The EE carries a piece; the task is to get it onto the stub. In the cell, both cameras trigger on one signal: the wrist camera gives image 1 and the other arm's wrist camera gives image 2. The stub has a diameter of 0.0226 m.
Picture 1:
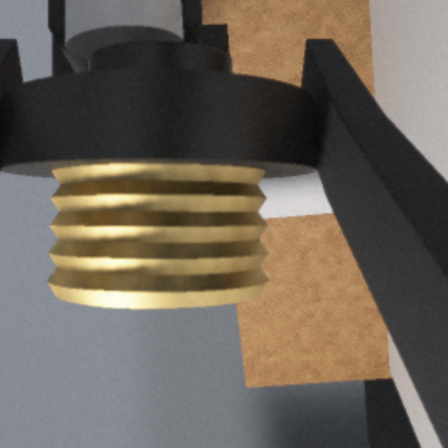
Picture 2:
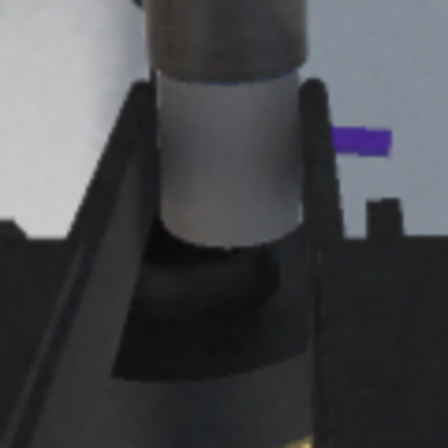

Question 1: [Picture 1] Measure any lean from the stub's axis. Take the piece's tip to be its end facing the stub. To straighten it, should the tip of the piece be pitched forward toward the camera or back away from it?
The tip should be pitched back away from the camera.
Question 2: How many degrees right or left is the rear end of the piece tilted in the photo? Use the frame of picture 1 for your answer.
3° left.
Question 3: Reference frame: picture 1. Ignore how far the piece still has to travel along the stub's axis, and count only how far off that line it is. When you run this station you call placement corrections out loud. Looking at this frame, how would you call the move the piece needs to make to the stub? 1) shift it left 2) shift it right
1
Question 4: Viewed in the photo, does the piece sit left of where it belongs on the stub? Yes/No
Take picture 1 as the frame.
No
